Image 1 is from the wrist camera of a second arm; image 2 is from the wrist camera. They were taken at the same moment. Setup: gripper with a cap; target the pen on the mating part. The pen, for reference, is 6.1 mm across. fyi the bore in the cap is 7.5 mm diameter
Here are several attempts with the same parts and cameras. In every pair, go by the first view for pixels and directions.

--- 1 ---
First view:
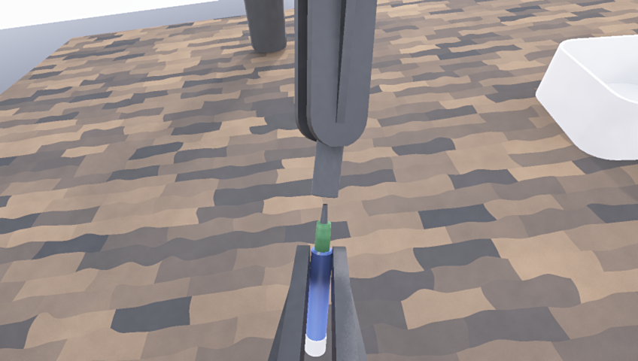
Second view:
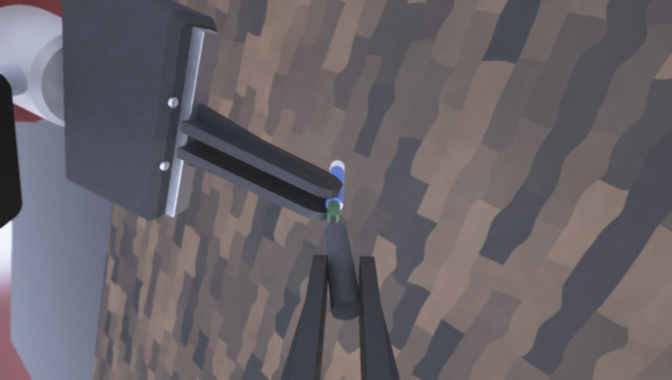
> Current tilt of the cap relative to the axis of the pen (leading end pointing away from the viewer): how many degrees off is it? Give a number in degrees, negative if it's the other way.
-10

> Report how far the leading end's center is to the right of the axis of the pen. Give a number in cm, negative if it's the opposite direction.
-0.05

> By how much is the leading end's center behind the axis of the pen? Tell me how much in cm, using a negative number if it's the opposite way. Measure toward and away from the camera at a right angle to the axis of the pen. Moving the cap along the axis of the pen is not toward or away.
0.13

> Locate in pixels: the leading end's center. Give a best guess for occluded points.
x=324, y=196

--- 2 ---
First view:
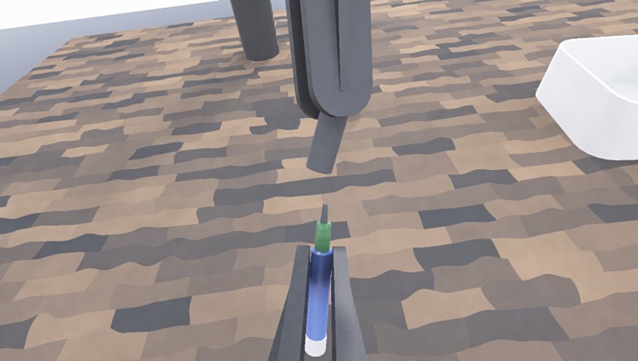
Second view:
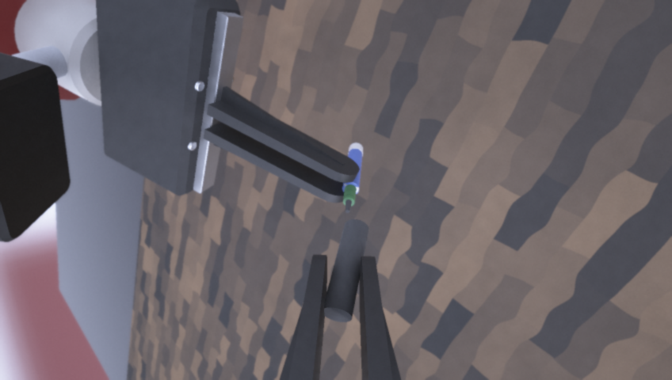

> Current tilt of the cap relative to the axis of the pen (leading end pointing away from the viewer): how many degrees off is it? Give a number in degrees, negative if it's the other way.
2

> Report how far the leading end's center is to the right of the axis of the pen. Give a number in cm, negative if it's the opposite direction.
-0.34

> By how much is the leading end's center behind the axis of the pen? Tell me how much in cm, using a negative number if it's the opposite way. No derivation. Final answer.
0.40

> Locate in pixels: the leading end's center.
x=318, y=169
